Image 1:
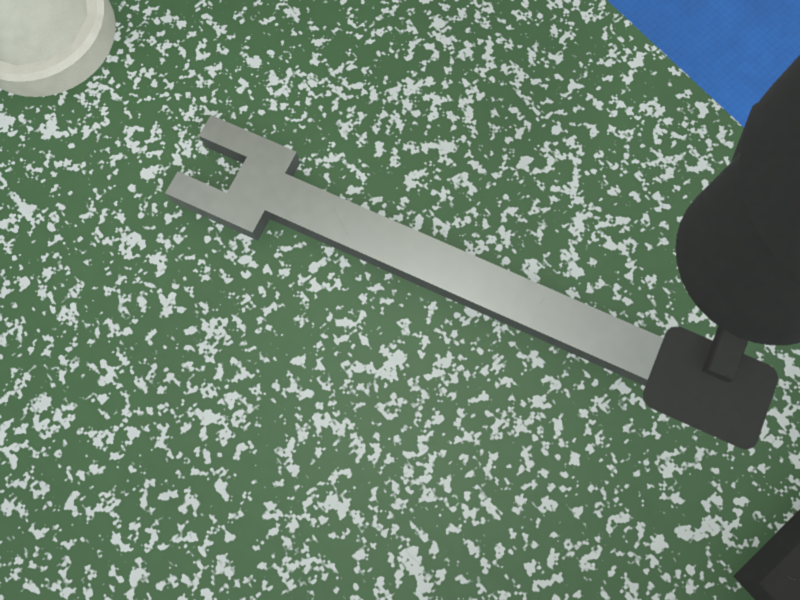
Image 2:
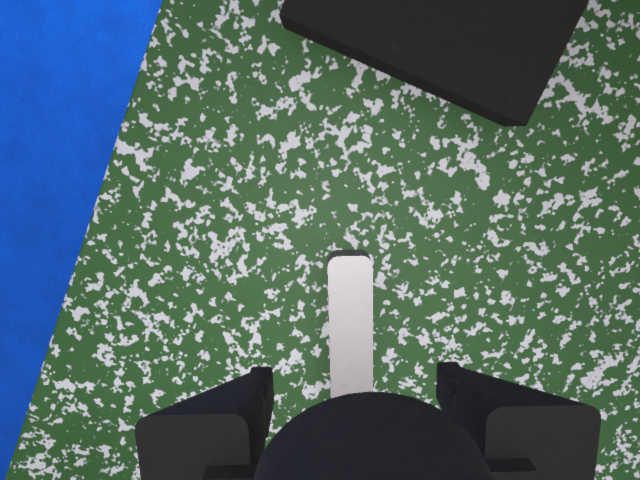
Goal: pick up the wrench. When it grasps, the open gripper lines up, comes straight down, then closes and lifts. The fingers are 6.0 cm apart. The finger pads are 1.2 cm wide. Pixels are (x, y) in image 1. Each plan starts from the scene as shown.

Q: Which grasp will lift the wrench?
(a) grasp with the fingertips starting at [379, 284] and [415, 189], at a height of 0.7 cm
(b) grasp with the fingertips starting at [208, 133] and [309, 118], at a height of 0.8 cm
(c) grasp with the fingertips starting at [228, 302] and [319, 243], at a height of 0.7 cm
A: (a)

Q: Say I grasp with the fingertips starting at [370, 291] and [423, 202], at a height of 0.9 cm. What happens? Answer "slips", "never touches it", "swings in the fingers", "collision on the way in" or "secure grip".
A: secure grip

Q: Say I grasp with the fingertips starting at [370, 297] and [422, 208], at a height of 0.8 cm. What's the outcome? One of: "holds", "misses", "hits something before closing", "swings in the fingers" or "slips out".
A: holds

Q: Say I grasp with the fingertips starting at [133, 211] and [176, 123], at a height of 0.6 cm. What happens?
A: The fingers miss it, and close on air.

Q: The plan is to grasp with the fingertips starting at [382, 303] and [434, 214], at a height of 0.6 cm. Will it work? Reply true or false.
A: true

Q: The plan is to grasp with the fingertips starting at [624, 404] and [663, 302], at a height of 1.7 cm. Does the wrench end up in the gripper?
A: No

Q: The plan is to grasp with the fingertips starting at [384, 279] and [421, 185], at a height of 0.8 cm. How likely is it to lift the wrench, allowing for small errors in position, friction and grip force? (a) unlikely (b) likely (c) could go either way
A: b

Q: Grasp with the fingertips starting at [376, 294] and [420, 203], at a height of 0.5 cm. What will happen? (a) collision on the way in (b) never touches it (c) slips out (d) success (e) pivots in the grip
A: d
